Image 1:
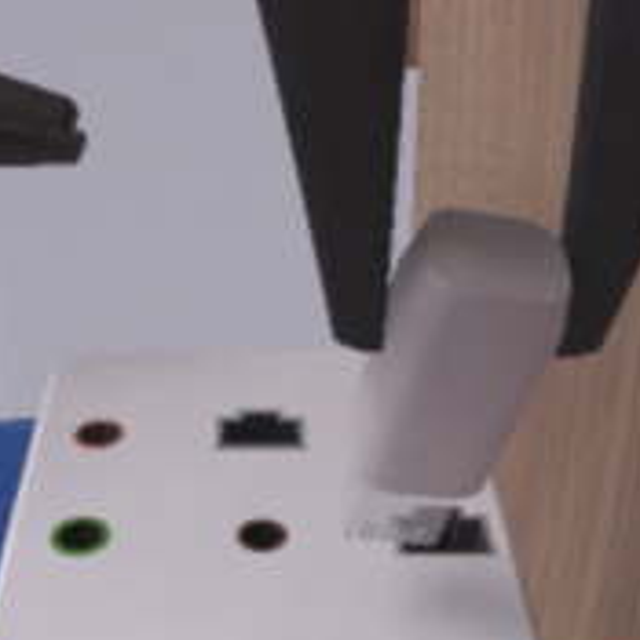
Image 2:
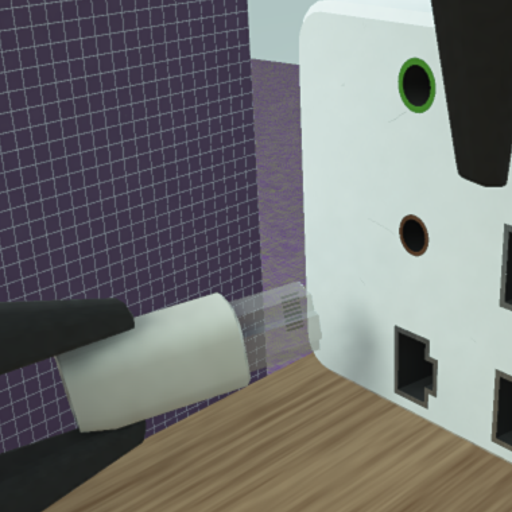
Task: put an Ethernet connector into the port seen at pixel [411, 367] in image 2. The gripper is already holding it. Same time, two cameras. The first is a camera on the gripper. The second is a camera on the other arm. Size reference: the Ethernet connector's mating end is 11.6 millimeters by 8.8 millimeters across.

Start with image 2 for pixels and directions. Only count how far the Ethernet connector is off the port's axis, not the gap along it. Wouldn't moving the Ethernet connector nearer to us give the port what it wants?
Yes

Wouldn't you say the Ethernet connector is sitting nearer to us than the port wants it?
No

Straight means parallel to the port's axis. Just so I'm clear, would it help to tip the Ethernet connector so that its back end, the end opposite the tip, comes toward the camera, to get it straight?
Yes

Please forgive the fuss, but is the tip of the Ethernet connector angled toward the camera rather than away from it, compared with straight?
Yes

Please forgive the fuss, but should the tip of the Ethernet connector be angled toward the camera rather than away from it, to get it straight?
No

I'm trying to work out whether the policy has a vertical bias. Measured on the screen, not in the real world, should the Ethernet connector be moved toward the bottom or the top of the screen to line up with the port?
Bottom

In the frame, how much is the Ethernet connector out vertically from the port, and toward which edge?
15.8 mm, toward the top edge
